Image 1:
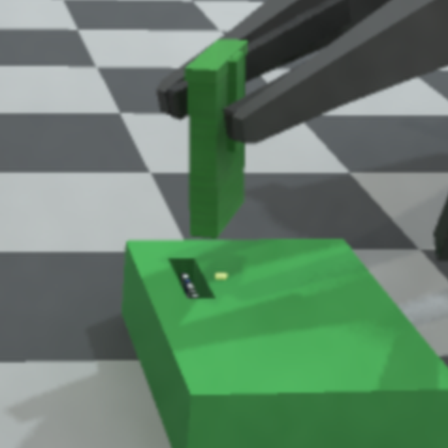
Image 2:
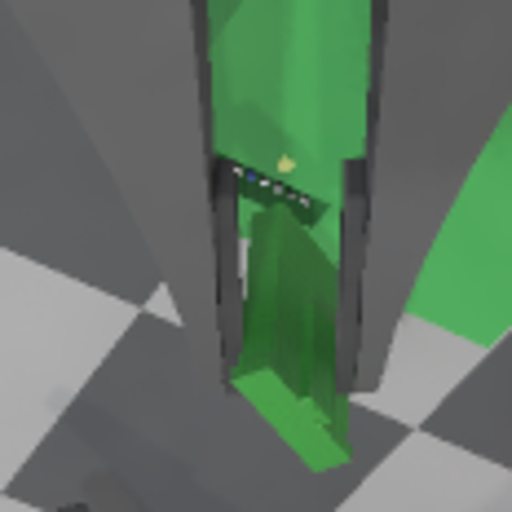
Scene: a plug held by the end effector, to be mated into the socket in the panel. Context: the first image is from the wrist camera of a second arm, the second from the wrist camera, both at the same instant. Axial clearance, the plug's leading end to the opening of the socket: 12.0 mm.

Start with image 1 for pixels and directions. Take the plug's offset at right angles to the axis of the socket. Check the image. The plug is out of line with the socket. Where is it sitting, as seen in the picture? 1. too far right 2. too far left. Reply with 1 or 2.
1
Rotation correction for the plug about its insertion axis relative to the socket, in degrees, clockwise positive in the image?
-28
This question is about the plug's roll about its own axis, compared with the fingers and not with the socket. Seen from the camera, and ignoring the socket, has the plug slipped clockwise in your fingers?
No
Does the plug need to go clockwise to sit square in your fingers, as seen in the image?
Yes
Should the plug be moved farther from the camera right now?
Yes
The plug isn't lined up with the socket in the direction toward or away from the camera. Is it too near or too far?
Too near
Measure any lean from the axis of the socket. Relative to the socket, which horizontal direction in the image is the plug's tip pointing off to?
Right
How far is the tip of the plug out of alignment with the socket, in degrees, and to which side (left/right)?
5 degrees, right
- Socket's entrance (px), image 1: [191, 277]
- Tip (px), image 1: [217, 219]
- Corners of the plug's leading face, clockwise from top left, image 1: [218, 200], [244, 202], [217, 239], [189, 236]
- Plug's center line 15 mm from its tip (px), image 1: [217, 131]
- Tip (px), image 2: [302, 249]
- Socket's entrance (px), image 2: [264, 190]
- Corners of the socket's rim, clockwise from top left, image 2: [215, 151], [331, 205], [312, 229], [197, 176]
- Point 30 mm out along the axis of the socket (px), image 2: [262, 353]
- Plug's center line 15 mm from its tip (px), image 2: [297, 339]
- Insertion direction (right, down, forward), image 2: [0.03, -0.69, 0.72]
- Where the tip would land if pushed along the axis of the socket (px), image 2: [302, 188]
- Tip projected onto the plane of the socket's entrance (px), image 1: [212, 286]
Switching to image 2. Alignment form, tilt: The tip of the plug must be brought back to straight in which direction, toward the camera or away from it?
The tip must be brought back 4° away from the camera.
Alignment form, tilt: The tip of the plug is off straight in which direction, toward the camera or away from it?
The tip is off straight by 4° toward the camera.
